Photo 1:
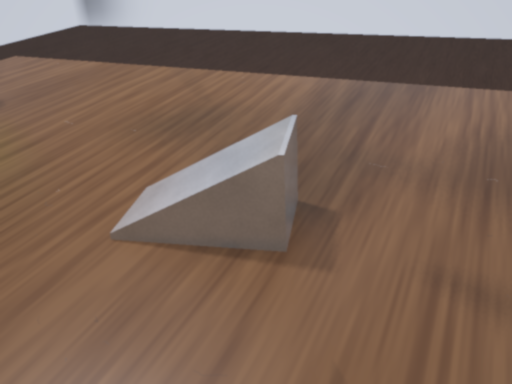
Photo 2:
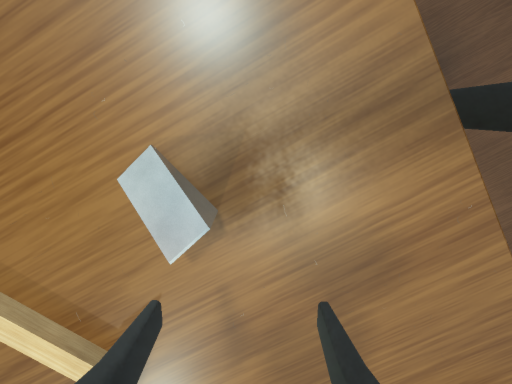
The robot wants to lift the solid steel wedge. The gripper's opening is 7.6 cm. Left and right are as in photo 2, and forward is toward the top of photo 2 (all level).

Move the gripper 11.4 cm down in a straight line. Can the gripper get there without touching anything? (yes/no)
no
